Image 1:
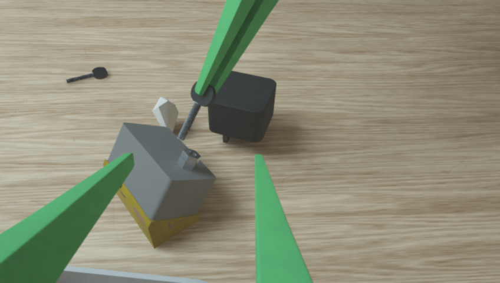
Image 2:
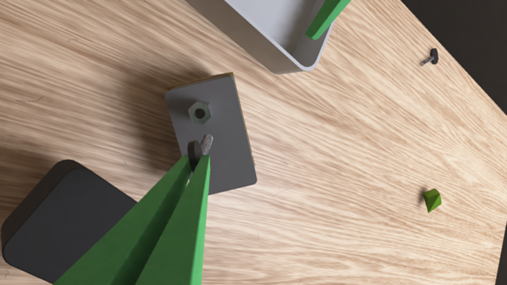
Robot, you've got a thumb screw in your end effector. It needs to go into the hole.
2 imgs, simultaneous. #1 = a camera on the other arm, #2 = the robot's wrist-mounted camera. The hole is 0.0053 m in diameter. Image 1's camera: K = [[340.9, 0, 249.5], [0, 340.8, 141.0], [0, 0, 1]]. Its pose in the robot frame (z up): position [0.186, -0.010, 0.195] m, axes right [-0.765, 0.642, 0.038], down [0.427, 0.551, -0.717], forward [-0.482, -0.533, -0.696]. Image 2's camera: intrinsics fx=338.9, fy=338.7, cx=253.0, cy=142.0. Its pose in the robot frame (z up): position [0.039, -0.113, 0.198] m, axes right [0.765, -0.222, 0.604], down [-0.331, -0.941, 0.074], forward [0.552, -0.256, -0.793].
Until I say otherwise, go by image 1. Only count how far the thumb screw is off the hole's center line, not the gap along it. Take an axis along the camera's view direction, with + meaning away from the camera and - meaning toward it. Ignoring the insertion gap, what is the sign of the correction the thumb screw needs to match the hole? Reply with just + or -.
-
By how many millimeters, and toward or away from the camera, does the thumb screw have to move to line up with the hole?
8.3 mm toward the camera.
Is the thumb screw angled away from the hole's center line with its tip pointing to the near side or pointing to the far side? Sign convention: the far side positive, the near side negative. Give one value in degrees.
-6
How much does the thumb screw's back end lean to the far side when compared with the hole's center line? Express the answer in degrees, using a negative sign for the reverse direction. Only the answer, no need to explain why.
+6
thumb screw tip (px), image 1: [180, 138]
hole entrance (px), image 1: [192, 153]
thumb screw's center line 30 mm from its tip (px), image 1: [202, 95]
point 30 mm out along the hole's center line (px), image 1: [214, 110]
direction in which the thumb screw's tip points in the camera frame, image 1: [-0.47, 0.86, 0.19]
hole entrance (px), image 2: [199, 113]
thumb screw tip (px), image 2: [208, 138]
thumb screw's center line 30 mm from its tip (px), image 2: [198, 161]
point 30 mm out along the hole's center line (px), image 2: [193, 125]
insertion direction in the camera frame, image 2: [-0.06, -0.25, 0.97]
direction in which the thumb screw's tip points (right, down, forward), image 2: [0.01, -0.33, 0.94]
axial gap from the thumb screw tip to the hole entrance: 1.7 mm
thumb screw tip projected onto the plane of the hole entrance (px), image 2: [208, 137]
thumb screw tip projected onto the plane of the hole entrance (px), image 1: [179, 141]
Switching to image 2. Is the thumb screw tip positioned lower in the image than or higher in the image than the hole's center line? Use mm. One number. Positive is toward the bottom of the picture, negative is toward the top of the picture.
+12.5
